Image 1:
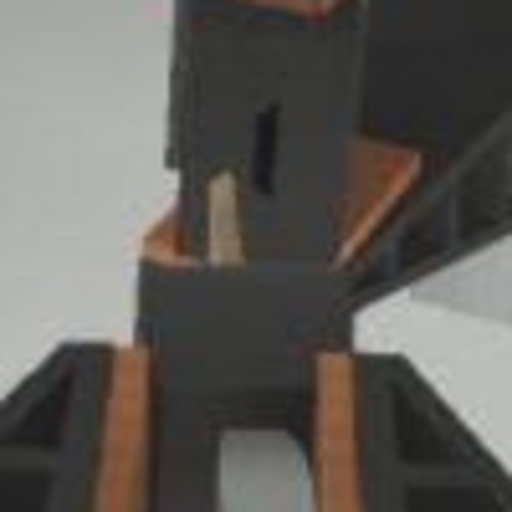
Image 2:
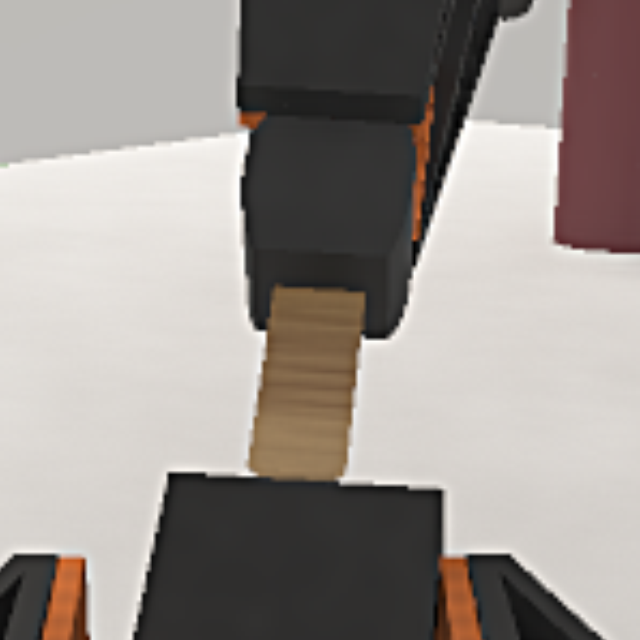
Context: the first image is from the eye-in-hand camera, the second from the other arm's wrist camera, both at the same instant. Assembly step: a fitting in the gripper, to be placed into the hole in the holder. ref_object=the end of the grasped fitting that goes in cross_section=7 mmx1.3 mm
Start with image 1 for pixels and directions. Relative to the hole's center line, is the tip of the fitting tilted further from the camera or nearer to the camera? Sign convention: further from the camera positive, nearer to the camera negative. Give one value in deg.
-1
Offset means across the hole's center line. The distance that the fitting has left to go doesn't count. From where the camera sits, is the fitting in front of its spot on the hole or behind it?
behind
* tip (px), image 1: (219, 216)
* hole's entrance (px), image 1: (265, 151)
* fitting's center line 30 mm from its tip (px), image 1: (246, 452)
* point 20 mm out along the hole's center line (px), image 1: (263, 279)
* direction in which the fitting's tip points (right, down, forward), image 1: [-0.04, -0.41, 0.91]
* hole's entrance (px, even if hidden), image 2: (309, 533)
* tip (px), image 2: (296, 477)
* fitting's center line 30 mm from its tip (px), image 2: (336, 174)
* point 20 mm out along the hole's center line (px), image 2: (340, 320)
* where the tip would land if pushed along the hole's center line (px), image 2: (283, 557)
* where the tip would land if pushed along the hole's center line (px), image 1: (221, 173)
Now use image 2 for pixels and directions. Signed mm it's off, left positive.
1.5 mm
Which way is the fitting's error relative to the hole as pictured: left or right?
Left
